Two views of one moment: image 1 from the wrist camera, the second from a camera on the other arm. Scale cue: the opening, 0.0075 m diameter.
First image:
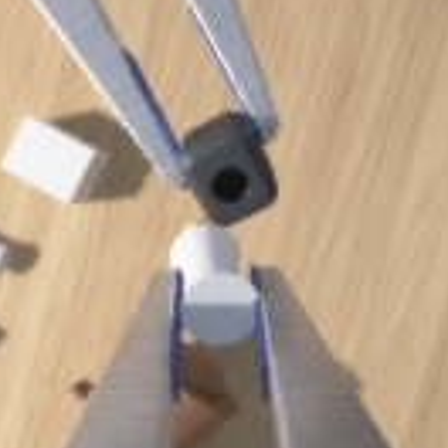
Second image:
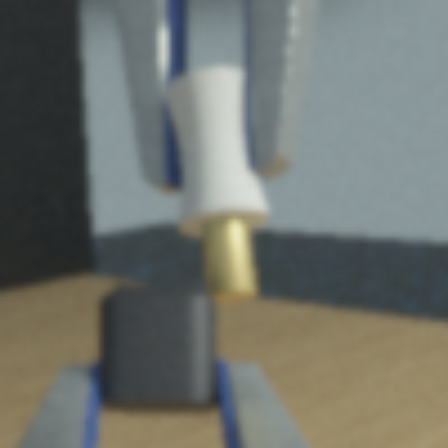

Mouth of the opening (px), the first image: (230,185)
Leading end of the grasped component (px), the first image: (199,233)
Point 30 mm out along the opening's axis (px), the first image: (236,247)
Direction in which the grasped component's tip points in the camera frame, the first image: [-0.04, -0.38, 0.92]
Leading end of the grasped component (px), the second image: (232,297)
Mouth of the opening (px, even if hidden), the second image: (160,295)
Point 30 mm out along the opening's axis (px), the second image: (160,95)
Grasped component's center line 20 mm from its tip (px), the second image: (217,168)
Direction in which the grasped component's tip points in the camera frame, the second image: [0.07, 0.97, -0.24]
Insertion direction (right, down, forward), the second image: [-0.02, 0.98, -0.18]
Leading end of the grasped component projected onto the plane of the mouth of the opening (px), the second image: (232,302)
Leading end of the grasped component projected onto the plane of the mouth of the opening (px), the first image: (199,231)

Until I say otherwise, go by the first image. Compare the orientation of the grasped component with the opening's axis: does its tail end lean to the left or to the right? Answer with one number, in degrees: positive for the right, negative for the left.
6

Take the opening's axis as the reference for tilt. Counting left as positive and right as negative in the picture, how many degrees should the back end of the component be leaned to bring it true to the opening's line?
6°

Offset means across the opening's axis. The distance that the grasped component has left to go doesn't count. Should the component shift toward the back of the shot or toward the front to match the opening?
Toward the front

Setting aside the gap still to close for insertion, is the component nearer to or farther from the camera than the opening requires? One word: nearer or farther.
farther

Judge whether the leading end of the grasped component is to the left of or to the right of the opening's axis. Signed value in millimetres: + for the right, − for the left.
-6.6

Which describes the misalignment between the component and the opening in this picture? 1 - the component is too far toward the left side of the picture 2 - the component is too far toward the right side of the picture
1

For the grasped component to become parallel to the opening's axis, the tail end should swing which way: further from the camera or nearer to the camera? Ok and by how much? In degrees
1 degree further

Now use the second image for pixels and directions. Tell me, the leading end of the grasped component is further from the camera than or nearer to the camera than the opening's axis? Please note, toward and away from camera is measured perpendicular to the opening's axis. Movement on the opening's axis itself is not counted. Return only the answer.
Further

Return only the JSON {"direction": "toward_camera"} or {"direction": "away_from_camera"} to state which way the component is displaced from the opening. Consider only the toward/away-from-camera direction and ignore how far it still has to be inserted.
{"direction": "away_from_camera"}

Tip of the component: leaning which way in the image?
Right

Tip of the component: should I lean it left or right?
Left.
